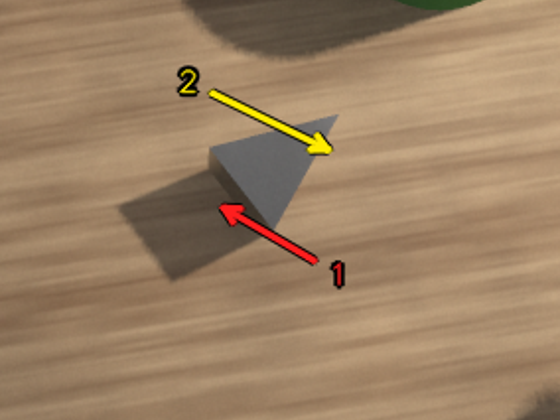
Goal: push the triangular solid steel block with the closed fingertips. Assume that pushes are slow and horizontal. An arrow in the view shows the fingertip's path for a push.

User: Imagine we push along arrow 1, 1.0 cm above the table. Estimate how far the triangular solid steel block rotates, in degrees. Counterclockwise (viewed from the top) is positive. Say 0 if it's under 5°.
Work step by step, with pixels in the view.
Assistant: The push goes from (314, 260) to (223, 207).
In the view, it goes mostly left.
The center of mass is at (267, 173). Projected to the push's height, it's at (264, 178).
The push's line passes below the center of mass.
Pushing left, below the center of mass, turns it clockwise.
Answer: -52
